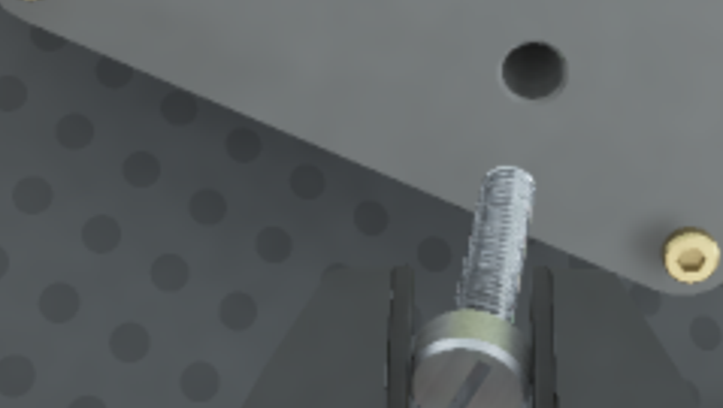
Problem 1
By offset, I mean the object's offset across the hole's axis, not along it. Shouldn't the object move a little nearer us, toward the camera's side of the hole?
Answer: Yes
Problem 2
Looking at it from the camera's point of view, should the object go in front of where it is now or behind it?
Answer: front
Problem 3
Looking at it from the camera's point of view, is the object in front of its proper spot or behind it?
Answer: behind
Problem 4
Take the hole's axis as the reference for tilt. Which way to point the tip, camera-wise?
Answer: Away from the camera.
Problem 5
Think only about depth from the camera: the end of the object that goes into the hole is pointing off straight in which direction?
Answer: Toward the camera
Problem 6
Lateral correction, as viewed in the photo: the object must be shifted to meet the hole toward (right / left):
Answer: Right
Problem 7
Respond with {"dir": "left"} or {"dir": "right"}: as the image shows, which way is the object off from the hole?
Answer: {"dir": "left"}
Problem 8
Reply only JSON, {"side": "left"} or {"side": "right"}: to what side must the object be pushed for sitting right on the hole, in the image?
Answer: {"side": "right"}
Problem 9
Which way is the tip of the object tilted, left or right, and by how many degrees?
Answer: Right, 8 degrees
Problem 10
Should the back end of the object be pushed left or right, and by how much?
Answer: Right, 8°
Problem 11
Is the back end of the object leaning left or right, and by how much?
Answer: Left, 8°
